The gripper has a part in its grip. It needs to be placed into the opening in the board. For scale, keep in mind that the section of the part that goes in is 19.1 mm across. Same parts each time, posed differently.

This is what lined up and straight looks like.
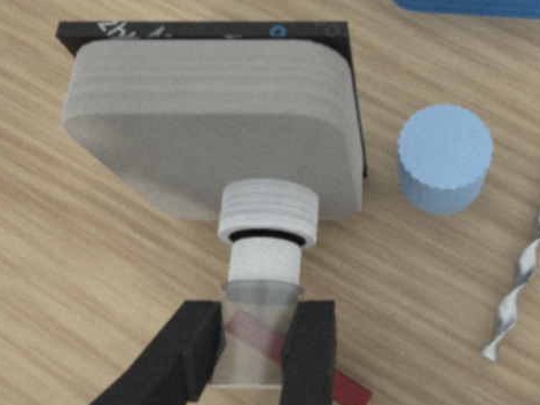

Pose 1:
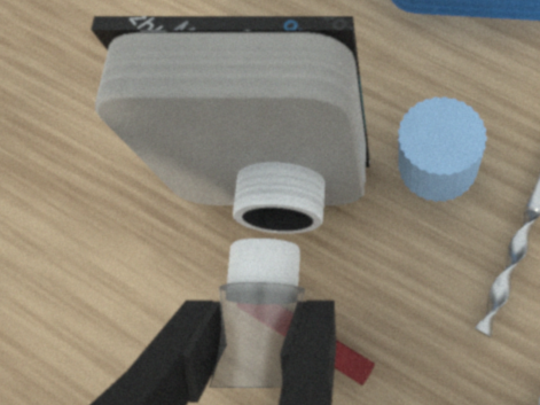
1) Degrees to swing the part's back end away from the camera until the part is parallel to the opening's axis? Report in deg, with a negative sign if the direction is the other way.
-4

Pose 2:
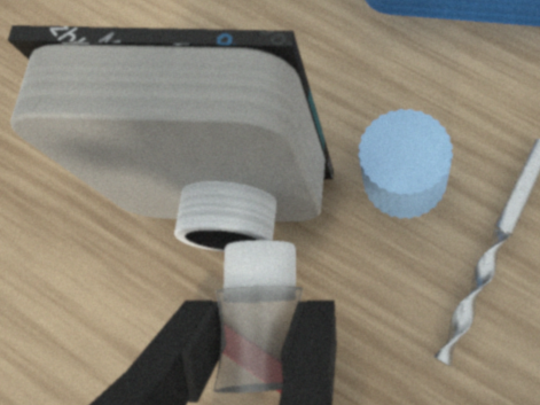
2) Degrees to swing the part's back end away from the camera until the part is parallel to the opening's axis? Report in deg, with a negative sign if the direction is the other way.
-6

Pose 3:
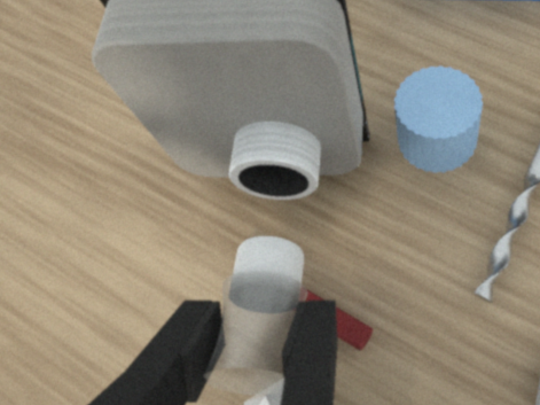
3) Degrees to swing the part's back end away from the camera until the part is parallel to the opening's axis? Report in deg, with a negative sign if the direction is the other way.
8

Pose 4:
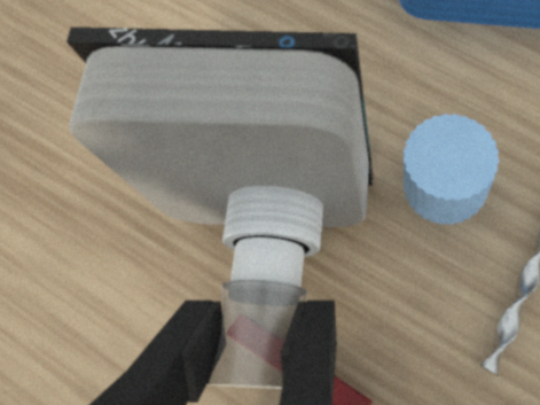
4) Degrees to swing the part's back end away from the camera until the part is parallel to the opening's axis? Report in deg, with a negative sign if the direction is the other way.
0

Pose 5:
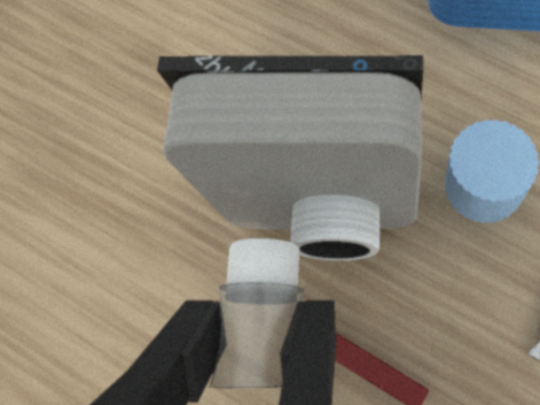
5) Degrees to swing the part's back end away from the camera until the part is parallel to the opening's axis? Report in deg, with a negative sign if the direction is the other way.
-2

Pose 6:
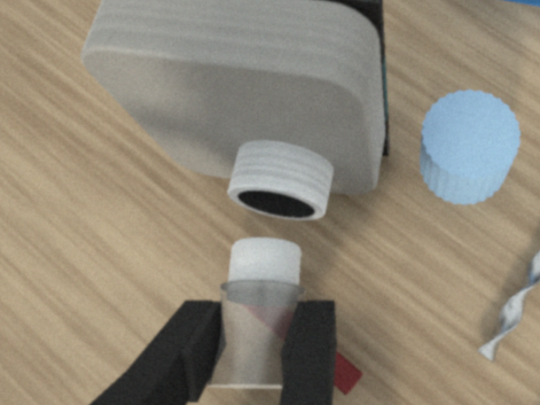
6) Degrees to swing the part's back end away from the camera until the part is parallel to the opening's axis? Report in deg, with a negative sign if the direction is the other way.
4

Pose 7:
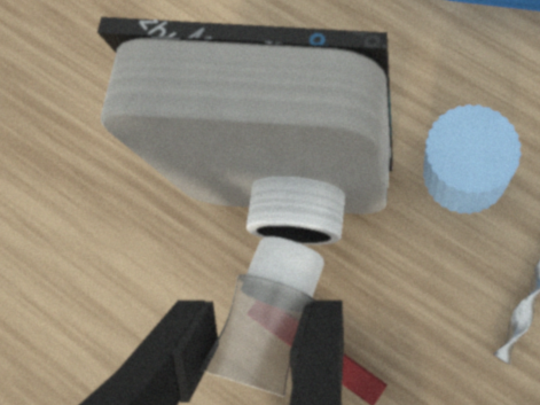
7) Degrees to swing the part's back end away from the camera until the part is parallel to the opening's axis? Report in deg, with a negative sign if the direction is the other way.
4
